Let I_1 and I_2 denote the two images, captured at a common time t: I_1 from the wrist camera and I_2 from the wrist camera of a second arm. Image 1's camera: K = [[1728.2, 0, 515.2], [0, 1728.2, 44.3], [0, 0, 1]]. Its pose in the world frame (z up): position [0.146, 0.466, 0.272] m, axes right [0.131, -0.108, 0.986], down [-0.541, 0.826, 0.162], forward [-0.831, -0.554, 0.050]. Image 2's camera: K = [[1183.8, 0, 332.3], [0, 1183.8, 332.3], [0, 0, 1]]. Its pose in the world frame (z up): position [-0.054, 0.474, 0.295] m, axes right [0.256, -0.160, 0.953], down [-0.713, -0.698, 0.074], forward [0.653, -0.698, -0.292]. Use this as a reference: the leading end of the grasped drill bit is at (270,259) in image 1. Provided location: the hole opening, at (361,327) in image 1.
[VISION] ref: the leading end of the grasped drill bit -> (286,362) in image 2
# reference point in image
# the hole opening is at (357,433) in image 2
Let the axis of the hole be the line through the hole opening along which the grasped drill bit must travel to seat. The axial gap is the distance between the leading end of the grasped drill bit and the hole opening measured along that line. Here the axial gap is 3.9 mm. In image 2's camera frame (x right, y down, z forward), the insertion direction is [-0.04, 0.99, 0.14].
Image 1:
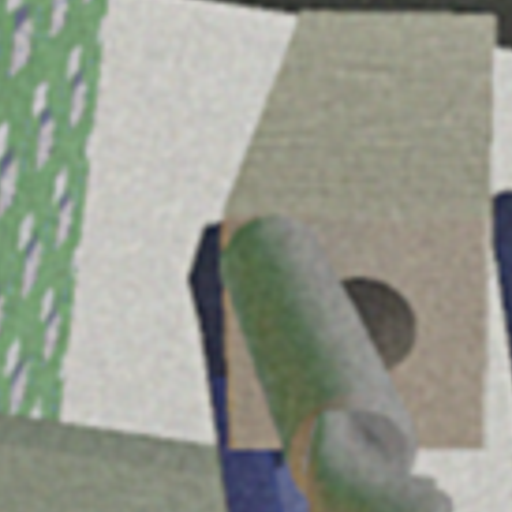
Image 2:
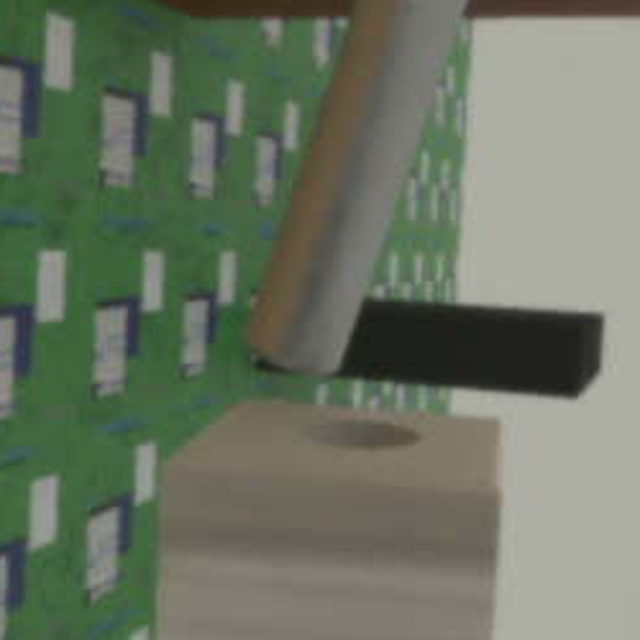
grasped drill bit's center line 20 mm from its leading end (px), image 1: (311,354)
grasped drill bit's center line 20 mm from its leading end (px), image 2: (363,140)
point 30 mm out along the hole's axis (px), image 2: (376,43)
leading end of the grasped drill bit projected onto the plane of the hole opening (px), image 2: (285,406)
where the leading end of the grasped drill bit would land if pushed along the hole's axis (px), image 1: (275,240)
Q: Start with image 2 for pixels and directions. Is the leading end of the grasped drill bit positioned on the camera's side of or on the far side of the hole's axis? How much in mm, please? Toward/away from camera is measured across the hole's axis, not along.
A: 9.4 mm to the far side
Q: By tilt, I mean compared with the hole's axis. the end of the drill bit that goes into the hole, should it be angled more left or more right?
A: right
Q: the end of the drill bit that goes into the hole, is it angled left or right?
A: left
